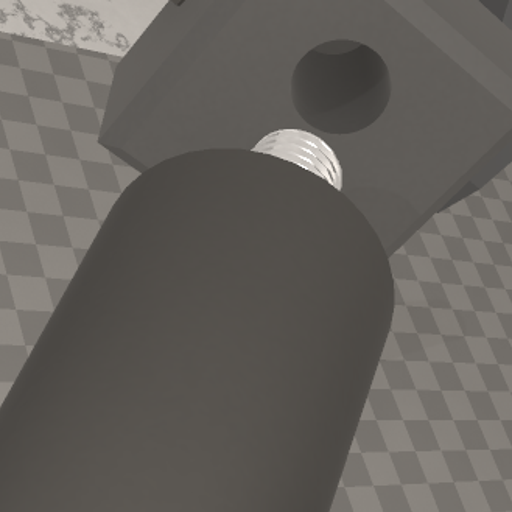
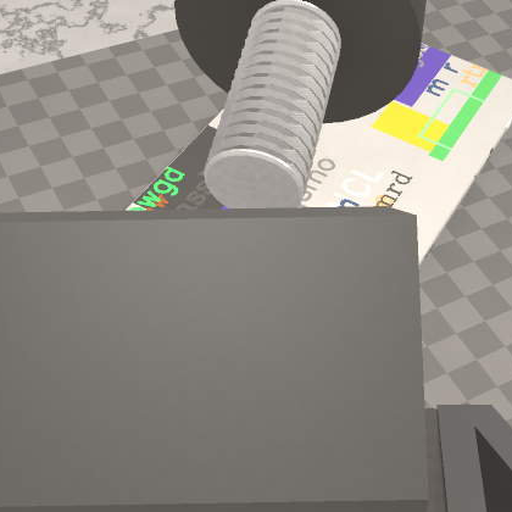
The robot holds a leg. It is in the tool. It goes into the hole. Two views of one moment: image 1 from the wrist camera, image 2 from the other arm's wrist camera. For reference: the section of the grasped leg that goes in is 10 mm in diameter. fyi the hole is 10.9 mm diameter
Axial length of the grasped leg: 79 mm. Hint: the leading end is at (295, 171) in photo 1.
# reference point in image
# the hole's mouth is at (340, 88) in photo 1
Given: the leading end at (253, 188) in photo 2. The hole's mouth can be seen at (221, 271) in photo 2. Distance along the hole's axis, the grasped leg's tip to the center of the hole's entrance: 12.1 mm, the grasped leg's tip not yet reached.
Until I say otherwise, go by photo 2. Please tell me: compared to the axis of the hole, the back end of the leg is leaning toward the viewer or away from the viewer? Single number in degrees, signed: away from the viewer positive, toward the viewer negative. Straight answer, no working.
7

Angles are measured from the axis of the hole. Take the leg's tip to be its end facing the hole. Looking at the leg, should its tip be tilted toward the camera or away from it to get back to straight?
away

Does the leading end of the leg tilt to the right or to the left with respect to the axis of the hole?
left

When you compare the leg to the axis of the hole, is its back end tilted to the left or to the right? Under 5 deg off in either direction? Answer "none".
right

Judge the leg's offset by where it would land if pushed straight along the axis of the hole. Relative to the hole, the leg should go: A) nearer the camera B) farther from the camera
A
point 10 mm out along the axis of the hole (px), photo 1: (344, 130)
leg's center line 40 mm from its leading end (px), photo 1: (189, 413)
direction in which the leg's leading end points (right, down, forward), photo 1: [0.19, -0.60, 0.77]
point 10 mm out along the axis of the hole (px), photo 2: (227, 171)
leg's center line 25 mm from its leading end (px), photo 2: (302, 14)
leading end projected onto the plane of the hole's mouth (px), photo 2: (248, 302)
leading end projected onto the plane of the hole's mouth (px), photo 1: (294, 118)

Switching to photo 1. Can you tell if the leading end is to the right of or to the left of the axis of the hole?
left
